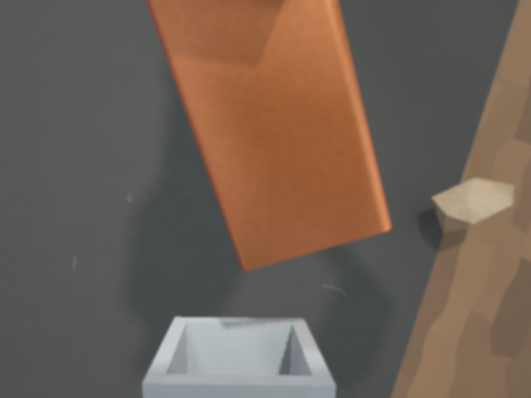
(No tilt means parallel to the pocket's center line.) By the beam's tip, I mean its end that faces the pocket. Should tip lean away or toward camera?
toward
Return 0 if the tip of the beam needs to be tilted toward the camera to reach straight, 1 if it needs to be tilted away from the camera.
0
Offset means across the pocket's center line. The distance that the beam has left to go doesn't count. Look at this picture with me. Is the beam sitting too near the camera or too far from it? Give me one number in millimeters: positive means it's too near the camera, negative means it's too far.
-1.3 mm
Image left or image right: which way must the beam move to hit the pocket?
Image left
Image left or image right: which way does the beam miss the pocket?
Image right
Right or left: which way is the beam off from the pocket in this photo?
It's off to the right.
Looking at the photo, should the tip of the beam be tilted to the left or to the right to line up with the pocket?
To the left.
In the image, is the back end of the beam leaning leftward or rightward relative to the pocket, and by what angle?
Leftward, 19.3°
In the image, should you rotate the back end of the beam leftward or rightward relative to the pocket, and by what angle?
Rightward, 19.3°
